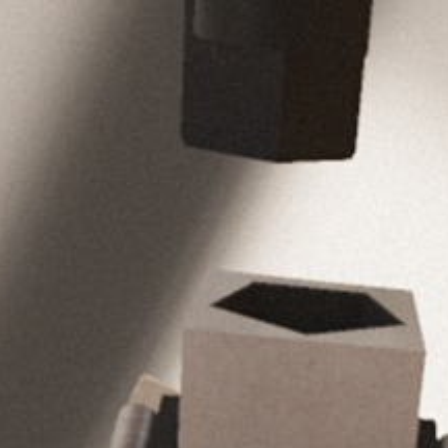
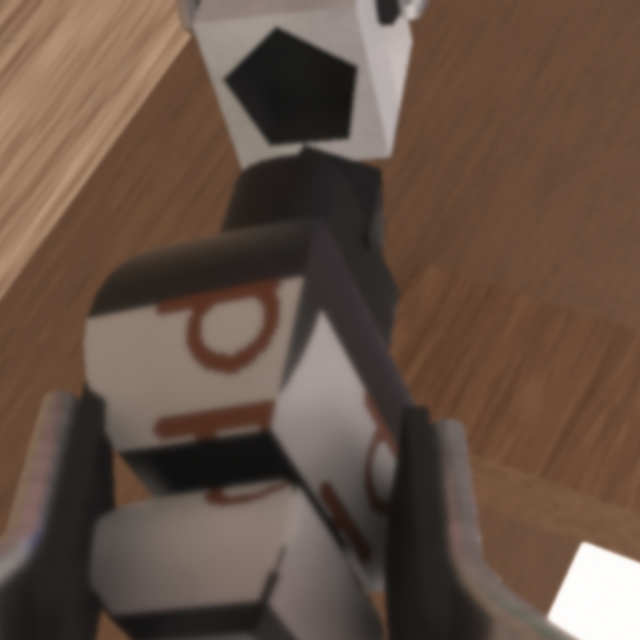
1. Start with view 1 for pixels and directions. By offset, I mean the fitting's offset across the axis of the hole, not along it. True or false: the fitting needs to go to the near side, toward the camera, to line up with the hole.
True
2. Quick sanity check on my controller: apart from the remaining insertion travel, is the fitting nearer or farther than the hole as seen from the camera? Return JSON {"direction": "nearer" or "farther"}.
{"direction": "farther"}
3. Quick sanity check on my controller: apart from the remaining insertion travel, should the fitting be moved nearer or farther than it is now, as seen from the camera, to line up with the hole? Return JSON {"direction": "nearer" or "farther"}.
{"direction": "nearer"}
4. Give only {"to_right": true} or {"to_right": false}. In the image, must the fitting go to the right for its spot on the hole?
{"to_right": true}
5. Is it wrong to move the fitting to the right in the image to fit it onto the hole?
No
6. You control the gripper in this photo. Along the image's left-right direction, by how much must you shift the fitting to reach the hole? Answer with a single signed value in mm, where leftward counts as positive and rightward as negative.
-4 mm
